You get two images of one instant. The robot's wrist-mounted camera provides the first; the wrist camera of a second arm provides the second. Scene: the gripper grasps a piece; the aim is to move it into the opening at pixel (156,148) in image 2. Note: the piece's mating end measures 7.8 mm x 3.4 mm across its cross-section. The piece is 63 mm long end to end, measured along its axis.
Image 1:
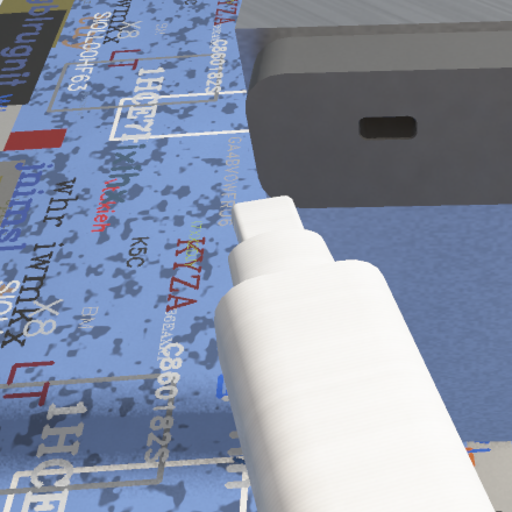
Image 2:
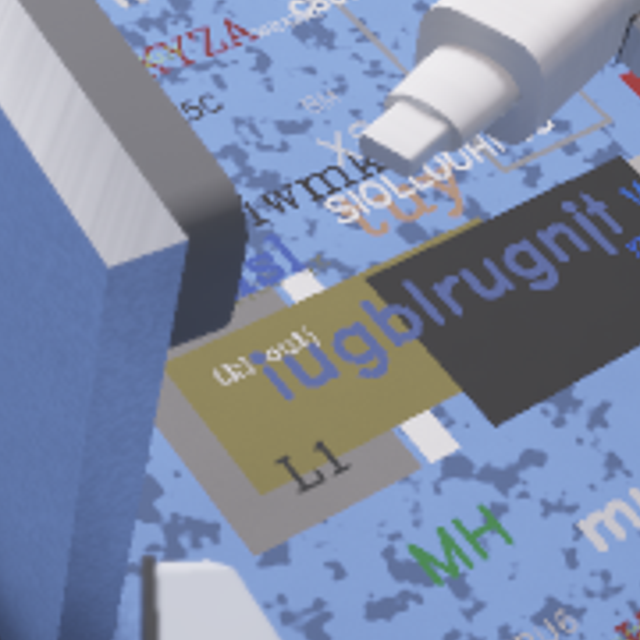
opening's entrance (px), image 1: (387, 128)
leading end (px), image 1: (261, 209)
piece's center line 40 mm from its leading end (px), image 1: (356, 474)
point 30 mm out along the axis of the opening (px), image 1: (384, 276)
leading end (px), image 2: (384, 156)
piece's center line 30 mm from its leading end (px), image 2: (518, 39)
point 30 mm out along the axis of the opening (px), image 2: (361, 80)
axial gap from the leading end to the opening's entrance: 22.1 mm
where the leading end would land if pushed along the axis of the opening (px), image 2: (225, 213)
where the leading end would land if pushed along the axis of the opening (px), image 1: (279, 106)
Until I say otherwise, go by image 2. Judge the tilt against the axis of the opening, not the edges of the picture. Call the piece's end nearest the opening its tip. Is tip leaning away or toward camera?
toward
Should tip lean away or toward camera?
away
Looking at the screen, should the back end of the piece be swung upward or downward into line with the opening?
downward
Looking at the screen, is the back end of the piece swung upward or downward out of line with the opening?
upward
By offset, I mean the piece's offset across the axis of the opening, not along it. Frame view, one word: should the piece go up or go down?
up
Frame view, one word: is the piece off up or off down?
down
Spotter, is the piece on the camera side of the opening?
Yes
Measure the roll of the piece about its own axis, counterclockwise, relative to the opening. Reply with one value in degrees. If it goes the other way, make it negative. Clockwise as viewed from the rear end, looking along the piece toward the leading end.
-6
